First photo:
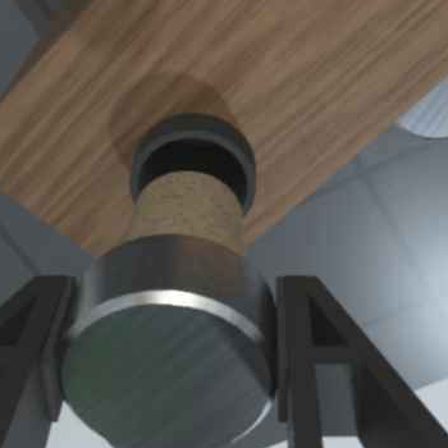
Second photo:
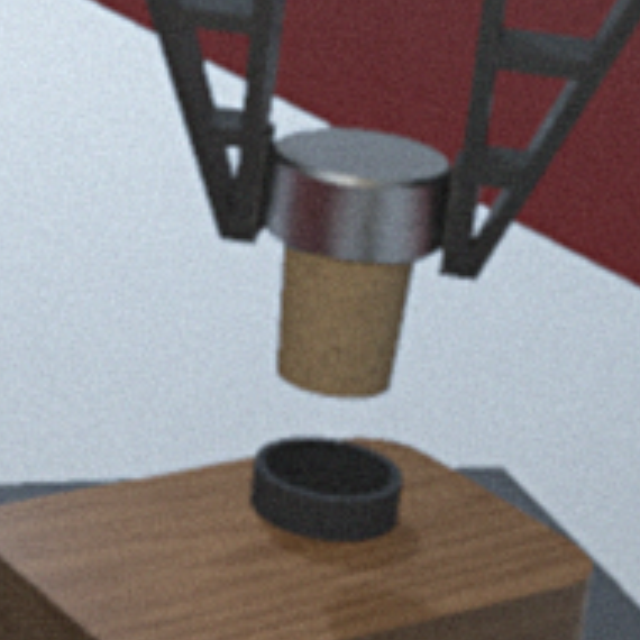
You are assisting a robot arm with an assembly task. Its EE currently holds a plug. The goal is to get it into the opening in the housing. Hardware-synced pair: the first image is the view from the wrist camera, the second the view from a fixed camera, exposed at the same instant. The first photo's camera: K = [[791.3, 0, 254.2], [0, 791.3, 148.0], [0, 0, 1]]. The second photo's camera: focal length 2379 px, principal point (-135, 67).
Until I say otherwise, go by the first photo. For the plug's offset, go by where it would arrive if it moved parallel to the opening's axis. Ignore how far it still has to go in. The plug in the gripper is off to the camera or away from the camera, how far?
To the camera, 5 mm.

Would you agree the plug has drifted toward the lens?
Yes
